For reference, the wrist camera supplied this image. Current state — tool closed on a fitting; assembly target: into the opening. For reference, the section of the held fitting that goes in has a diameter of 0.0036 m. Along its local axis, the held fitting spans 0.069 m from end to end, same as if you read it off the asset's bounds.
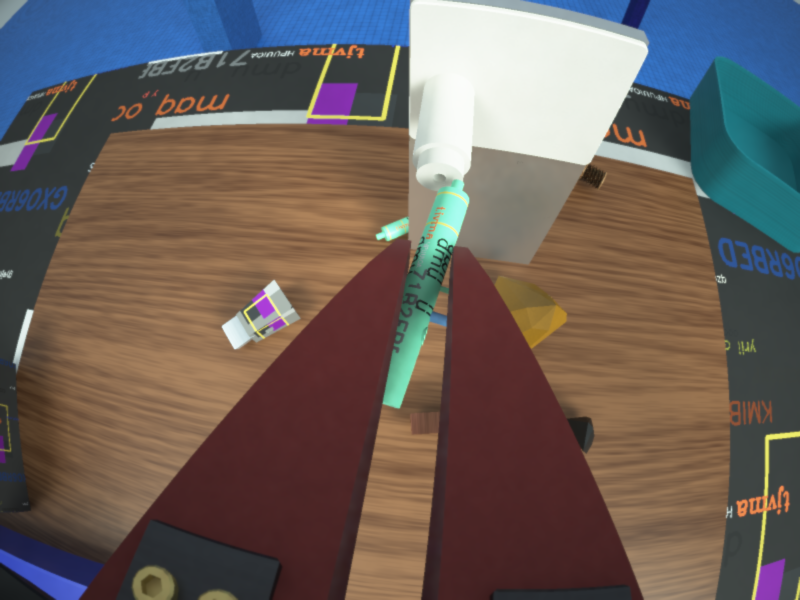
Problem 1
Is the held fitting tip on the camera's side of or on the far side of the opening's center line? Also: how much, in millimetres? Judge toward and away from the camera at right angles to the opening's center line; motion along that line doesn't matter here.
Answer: camera's side, 1.0 mm

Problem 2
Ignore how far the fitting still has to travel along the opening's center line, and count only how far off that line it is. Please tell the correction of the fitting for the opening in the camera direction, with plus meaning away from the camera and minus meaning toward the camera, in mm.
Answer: +1.0 mm

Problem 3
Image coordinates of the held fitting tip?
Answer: [458, 182]

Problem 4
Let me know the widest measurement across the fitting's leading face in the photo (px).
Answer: 12 px

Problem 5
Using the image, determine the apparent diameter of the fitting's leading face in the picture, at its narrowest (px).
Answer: 7 px

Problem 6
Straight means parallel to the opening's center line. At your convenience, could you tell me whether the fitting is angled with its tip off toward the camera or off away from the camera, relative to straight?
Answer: Toward

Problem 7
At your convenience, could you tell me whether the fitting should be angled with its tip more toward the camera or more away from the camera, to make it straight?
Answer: Away

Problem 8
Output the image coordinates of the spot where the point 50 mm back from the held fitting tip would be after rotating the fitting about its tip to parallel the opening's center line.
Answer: [442, 340]

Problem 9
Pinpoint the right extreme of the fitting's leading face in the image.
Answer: [463, 184]

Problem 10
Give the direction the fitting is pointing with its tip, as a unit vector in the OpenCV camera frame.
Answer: [0.33, -0.90, 0.29]

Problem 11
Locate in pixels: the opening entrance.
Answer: [439, 177]

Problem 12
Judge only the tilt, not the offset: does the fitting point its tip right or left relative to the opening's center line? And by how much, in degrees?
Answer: right, 11.3 deg

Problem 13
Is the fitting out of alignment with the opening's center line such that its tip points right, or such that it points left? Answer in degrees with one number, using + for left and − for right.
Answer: -11.3

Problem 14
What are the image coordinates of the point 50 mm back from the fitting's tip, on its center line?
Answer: [405, 334]

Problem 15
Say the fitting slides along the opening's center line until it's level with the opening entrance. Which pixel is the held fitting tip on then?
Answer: [458, 177]
